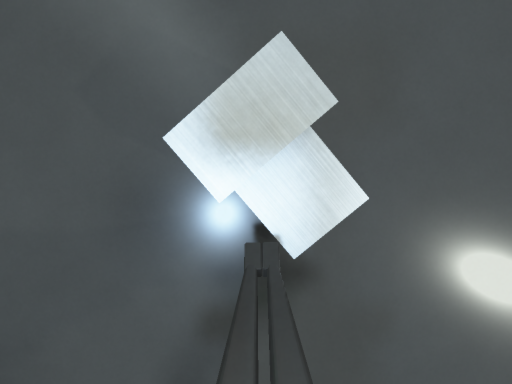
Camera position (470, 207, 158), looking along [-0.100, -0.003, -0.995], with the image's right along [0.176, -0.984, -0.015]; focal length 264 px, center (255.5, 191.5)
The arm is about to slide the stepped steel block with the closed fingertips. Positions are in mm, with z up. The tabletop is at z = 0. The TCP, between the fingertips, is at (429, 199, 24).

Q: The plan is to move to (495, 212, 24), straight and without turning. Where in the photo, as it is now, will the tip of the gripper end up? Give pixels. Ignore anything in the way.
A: (259, 112)

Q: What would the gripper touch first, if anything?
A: The stepped steel block
